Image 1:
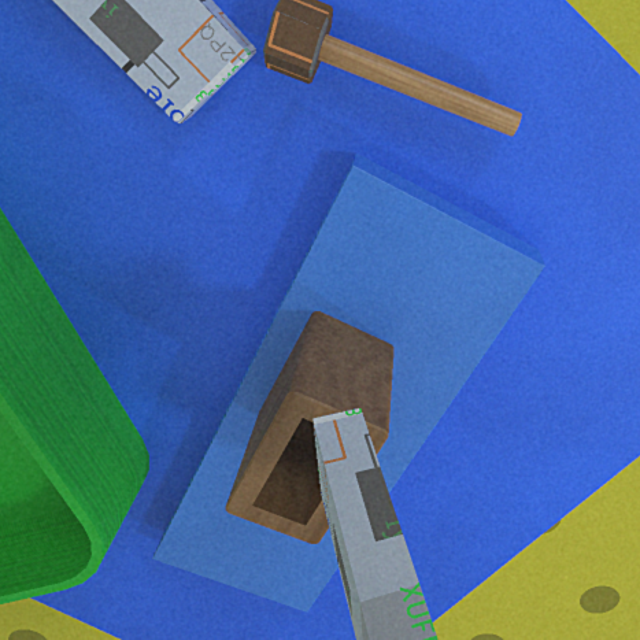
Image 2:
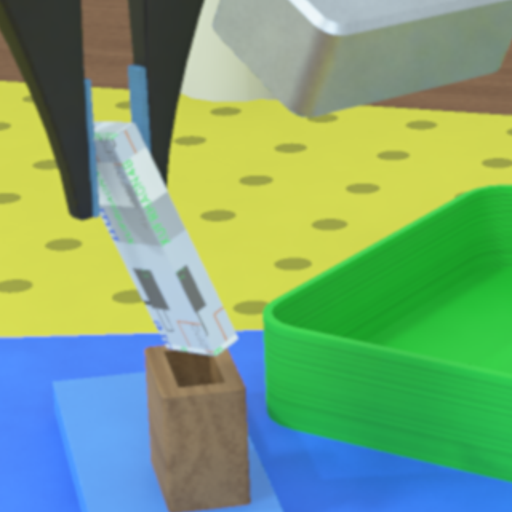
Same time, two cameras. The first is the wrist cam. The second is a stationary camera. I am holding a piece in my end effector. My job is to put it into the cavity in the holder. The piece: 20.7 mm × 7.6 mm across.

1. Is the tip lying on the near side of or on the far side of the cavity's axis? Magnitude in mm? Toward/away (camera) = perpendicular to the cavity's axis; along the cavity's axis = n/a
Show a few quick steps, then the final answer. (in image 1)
Image 1: tip at (339, 452), cavity at (304, 474)
Image 2: tip at (202, 344), cavity at (194, 366)
Let g be the gap along the axis, d the offset away from image 1's camera, and s the offset to the right in image 1
s ≈ 5.6 mm
In image 1 it looks -4.4 mm out along the axis: 0.68 g + 0.74 d - 0.02 s = -4.4
In image 2 it looks 5.3 mm out along the axis: 0.92 g + 0.35 d - 0.16 s = 5.3
Solving: g = 13.7 mm, d = -18.4 mm
=> near side, 18.4 mm
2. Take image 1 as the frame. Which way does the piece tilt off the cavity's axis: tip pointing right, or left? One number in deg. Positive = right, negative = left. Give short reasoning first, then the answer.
Tip at (339, 452)
30 mm back along its center line: (388, 623)
If it were straight, that would be at (314, 607)
The difference has a component of 77.5 px right
At about 7.58 px/mm, that's 77.5 / 7.58 = 10.2 mm
Its back end leans asin(10.2 / 30) = 20° that way, so its tip points left
=> -20
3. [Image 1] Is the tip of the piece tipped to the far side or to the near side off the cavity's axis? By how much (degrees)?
near side, 8°
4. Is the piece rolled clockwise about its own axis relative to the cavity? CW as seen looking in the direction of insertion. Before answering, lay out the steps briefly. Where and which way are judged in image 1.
Across its tip, its midline runs from (320, 457) to (359, 448)
Matched to the cavity, that would run from (321, 450) to (357, 455)
So it's rolled about 29° counterclockwise
=> no
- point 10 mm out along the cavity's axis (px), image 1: (295, 511)
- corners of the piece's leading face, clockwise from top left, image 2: (170, 348), (189, 333), (236, 340), (216, 355)
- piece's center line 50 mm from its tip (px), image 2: (116, 167)
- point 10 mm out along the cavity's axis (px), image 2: (192, 330)
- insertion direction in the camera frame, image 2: [0.00, 0.93, 0.37]
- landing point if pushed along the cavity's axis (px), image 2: (205, 395)
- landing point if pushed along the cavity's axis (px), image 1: (347, 404)
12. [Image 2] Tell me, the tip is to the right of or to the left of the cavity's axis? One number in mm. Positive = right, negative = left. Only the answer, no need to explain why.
2.5
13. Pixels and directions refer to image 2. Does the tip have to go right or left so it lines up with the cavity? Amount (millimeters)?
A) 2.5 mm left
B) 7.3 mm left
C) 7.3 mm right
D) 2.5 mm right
A
